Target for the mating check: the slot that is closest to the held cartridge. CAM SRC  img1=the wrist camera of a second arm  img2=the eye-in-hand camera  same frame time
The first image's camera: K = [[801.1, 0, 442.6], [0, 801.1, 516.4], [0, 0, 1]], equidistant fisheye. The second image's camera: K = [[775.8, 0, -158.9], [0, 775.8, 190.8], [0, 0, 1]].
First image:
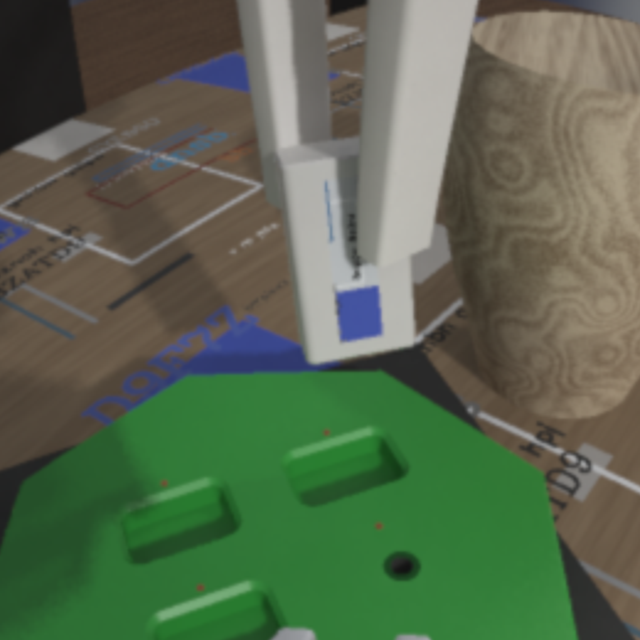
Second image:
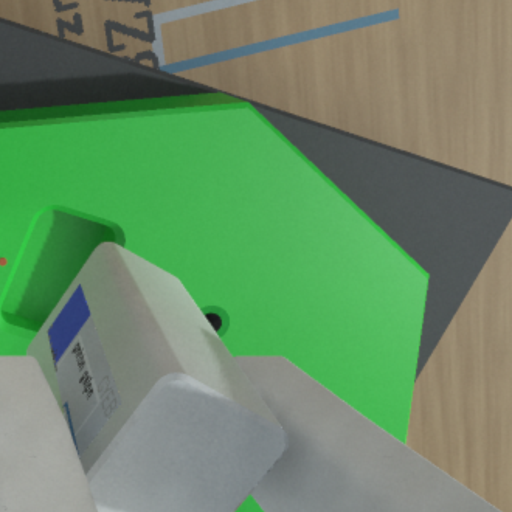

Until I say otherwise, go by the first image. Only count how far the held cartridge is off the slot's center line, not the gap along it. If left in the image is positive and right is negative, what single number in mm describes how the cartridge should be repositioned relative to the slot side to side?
+4 mm
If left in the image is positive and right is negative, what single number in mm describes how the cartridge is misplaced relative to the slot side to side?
-4 mm
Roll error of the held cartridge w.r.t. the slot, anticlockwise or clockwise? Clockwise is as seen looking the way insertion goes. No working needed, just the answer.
Clockwise
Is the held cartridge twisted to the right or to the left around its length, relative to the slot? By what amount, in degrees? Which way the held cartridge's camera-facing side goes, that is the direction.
Left, 10 deg
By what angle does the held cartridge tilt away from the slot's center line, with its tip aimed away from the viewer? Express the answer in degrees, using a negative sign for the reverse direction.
-9
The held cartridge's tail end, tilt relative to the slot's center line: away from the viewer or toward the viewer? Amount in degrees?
Away, 9 deg
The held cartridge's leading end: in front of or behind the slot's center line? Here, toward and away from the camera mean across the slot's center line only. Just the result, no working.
Behind
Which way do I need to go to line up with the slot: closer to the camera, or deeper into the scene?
Closer to the camera.
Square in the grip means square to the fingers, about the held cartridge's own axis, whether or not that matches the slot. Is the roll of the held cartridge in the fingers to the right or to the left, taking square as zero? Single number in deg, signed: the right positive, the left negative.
-28
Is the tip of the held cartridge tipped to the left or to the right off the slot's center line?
Right
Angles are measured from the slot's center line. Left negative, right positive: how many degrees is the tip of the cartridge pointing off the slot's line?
4°
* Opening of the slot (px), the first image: (344, 464)
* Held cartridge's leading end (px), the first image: (356, 340)
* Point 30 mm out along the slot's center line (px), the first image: (341, 386)
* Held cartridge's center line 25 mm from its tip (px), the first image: (347, 253)
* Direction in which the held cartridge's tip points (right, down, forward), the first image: [0.03, 0.74, 0.67]
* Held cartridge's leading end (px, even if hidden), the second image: (101, 320)
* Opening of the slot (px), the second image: (59, 278)
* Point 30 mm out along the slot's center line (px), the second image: (98, 335)
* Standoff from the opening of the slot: 39 mm
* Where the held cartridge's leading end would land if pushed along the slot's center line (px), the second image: (48, 247)
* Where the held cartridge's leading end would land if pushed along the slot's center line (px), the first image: (358, 446)
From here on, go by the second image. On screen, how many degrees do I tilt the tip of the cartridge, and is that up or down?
2°, up
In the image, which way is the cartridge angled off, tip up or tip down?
Tip down
